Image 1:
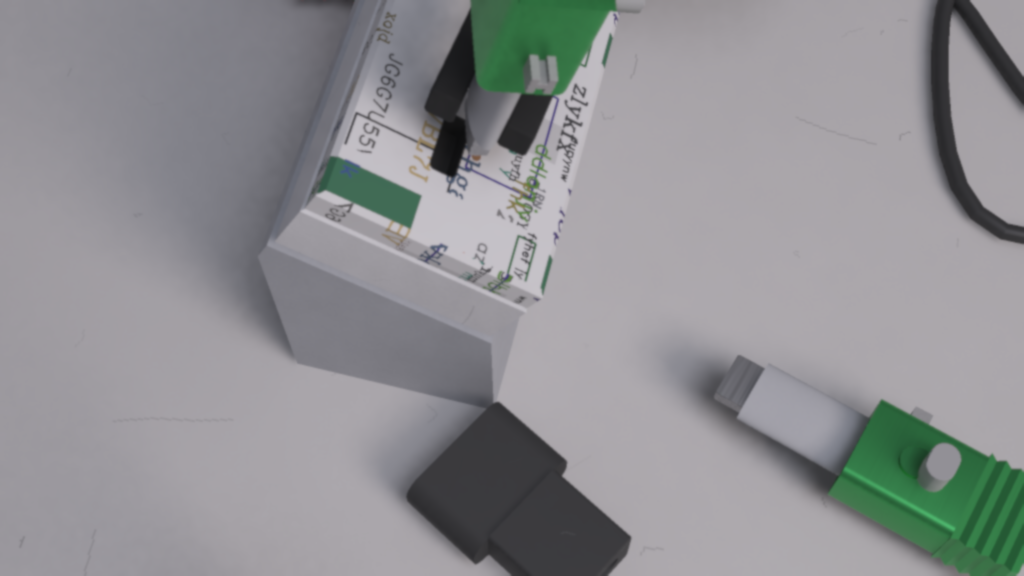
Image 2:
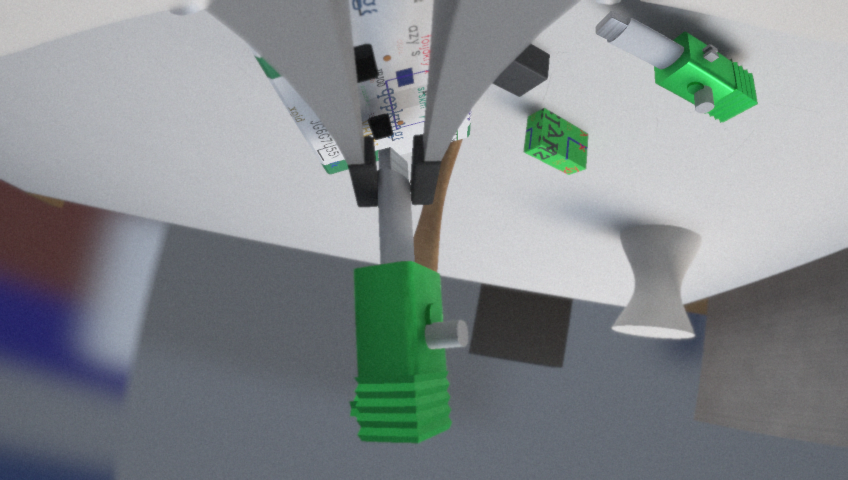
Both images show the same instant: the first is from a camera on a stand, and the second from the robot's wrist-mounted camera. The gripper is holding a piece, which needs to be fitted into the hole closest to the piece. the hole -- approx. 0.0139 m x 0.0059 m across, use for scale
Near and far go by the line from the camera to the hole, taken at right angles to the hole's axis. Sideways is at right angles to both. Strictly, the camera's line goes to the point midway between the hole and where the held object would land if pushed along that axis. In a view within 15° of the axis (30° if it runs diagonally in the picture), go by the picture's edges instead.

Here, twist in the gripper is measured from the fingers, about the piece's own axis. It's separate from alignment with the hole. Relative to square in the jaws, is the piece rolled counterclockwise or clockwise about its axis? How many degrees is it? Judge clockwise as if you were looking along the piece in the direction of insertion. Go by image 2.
counterclockwise, 25°

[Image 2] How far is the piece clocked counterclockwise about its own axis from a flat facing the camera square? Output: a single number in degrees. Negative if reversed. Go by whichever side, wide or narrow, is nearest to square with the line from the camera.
+25

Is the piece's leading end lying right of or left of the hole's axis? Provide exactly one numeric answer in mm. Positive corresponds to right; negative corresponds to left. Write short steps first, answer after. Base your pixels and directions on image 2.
Tip at [393, 156], hole at [381, 127]
Gap along the axis ≈ 10.4 mm
Pushed straight in, it lands at [385, 127]
Its miss has a component of 4.3 px right
Scale that way ≈ 3.28 px/mm
Offset = 4.3 / 3.28 = 1.3 mm
Answer: +1.3

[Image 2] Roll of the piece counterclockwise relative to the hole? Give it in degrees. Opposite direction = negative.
+19

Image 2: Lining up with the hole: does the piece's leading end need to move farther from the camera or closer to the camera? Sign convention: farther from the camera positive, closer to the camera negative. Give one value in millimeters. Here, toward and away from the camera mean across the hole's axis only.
-0.6

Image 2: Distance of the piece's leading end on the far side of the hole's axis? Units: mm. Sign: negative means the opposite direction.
+0.6

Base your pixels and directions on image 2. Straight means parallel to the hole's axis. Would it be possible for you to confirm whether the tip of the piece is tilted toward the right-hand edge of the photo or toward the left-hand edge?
It is tilted toward the right-hand edge.

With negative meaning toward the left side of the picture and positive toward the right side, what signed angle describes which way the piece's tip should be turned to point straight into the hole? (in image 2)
-12°
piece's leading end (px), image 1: [475, 130]
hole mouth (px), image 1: [450, 144]
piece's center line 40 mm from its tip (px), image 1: [525, 22]
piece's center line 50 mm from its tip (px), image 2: [401, 327]
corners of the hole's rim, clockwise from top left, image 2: [368, 118], [387, 113], [392, 135], [375, 140]
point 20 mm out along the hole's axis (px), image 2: [396, 185]
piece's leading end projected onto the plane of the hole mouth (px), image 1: [455, 149]

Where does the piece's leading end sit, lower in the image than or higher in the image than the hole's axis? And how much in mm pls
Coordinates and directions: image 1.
lower, 1.4 mm
